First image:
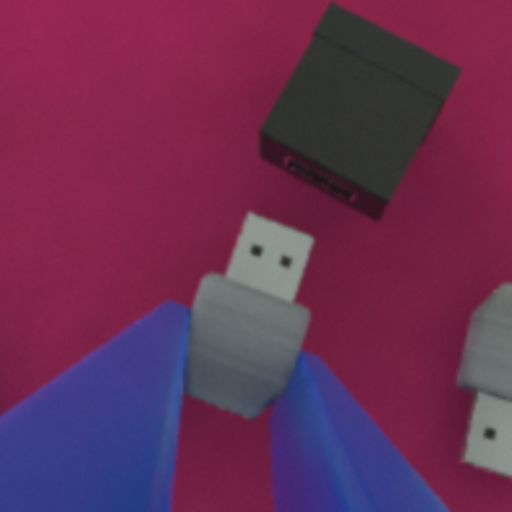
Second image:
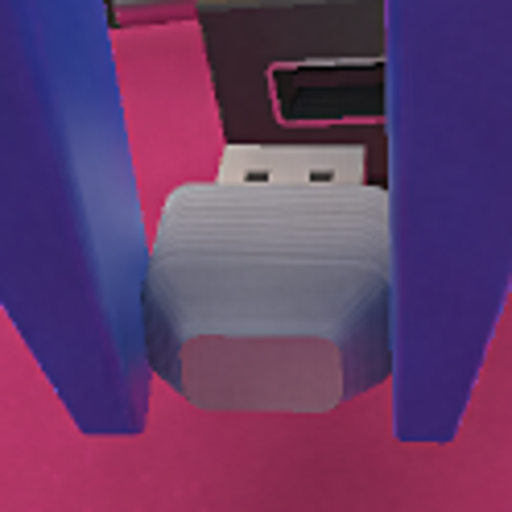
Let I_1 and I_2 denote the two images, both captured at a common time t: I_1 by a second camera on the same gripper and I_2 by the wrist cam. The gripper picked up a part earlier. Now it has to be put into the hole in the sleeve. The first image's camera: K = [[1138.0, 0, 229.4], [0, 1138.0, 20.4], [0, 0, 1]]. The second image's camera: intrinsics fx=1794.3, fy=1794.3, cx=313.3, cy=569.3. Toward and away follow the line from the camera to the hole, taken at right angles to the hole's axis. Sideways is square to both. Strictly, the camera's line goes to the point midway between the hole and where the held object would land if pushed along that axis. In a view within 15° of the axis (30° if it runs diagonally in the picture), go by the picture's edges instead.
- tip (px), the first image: [279, 226]
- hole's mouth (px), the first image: [319, 179]
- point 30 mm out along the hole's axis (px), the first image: [233, 334]
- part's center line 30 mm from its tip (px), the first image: [221, 399]
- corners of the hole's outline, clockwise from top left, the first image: [288, 157], [353, 193], [350, 199], [287, 165]
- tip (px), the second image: [295, 168]
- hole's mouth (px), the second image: [344, 91]
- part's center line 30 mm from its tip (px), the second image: [263, 364]
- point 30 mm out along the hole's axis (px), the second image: [252, 271]
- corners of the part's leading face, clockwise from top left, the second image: [223, 143], [366, 145], [366, 193], [226, 191]
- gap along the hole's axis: 10.2 mm
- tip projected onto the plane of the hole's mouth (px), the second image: [324, 112]
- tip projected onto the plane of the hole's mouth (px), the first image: [308, 175]
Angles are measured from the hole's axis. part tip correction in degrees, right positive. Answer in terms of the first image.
10
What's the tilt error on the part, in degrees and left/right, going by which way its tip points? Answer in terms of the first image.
10° left
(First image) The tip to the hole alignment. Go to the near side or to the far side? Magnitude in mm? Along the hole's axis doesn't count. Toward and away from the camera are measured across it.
near side, 2.1 mm
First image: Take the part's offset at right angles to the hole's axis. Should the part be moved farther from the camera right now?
No
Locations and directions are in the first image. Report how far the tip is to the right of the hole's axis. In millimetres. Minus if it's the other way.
-2.0
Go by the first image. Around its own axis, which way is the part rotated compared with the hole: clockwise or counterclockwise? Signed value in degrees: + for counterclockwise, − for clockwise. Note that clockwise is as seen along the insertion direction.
-8
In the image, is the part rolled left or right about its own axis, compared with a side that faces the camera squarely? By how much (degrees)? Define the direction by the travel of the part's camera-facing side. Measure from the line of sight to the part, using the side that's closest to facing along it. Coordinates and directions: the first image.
right, 6°
